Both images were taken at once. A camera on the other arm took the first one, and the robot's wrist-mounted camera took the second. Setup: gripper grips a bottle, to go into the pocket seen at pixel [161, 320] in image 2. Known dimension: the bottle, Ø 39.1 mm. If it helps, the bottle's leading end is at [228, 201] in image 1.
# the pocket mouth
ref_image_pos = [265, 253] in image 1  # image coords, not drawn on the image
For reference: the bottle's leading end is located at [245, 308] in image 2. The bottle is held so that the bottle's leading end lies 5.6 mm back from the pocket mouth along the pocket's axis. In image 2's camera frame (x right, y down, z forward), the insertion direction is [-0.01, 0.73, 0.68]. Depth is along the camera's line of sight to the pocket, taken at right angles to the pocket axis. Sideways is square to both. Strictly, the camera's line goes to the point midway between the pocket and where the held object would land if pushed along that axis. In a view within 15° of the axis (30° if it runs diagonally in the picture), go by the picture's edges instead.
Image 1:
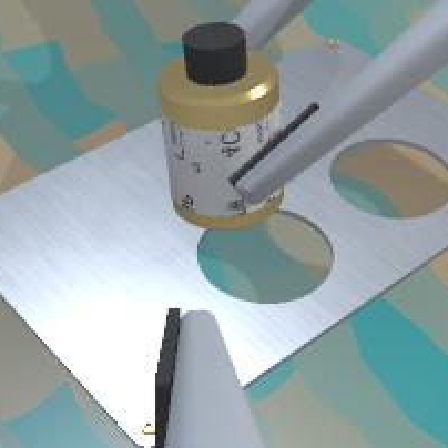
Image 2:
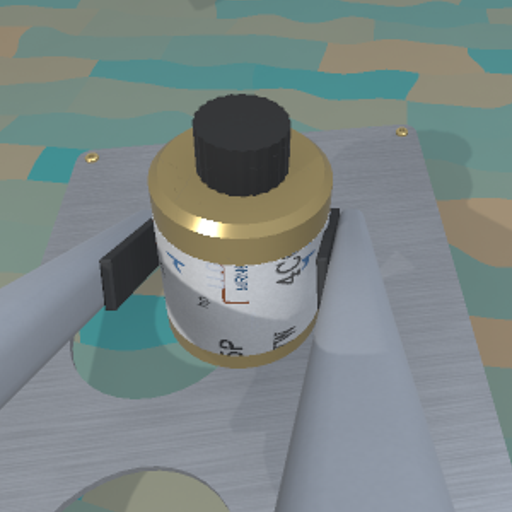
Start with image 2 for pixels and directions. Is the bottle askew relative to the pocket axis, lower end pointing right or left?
left

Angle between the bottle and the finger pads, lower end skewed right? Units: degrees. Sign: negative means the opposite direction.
-7.8
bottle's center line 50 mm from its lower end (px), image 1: [216, 71]
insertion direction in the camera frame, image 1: [-0.02, 0.69, 0.72]
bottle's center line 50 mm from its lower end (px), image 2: [243, 166]
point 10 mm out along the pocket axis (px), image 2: [152, 297]
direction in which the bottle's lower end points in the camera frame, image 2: [-0.15, 0.74, 0.66]
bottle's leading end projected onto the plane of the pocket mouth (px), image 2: [248, 320]
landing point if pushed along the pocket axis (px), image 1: [228, 212]
